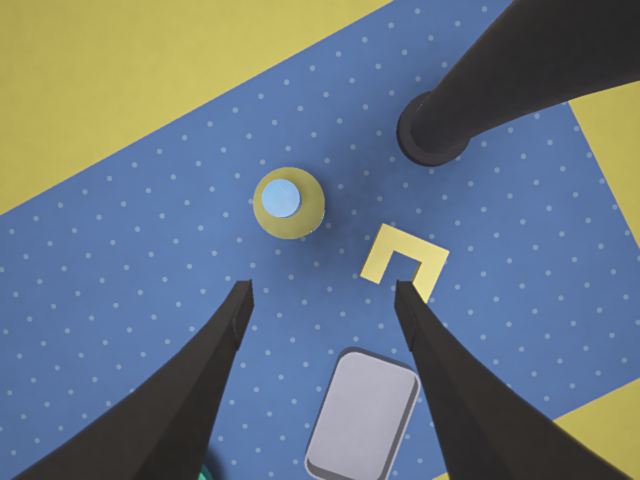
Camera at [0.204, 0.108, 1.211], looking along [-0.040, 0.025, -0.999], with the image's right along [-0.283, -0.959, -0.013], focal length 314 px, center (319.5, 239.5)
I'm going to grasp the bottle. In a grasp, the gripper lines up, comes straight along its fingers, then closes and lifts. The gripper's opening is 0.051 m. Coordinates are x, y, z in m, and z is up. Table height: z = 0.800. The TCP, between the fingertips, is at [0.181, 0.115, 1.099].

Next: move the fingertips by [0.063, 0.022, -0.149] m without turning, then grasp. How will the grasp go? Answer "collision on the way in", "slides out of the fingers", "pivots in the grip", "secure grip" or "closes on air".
secure grip

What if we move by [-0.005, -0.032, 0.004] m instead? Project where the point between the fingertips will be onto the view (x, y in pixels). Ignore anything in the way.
[415, 282]

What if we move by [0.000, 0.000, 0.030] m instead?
[323, 317]

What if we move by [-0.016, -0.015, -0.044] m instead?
[362, 295]

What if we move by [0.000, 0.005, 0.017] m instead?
[307, 309]
